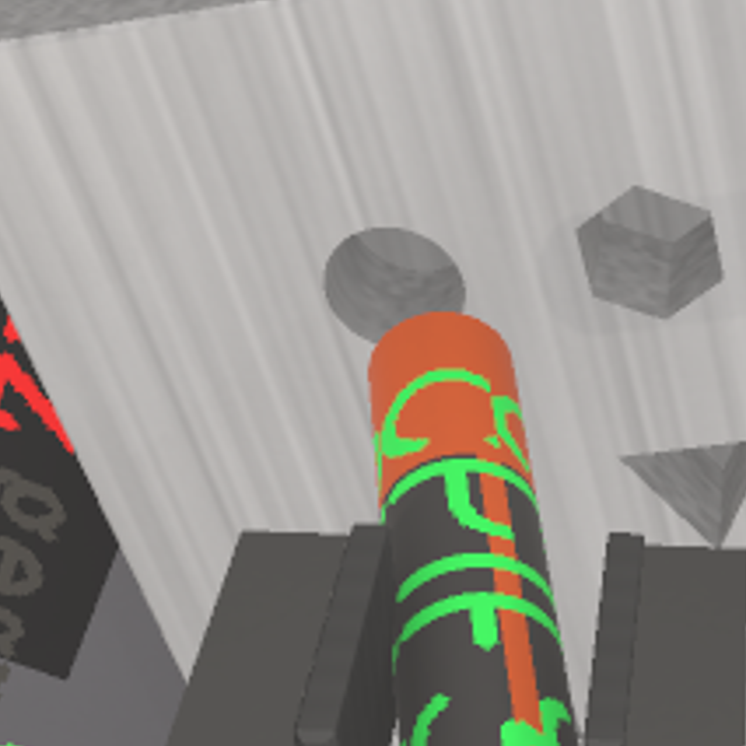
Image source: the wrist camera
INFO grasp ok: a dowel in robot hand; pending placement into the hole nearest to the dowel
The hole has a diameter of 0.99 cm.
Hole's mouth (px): (394, 289)
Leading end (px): (441, 372)
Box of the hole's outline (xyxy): [323, 227, 464, 348]
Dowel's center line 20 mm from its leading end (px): (466, 567)
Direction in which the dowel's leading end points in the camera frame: [-0.18, -0.67, 0.72]
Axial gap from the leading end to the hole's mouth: 9 mm
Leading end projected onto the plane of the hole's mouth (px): (458, 301)

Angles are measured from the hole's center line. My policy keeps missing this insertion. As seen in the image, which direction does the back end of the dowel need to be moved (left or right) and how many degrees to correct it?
Left, 12 degrees

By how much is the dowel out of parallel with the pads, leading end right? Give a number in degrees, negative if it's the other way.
-12
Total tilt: 12°
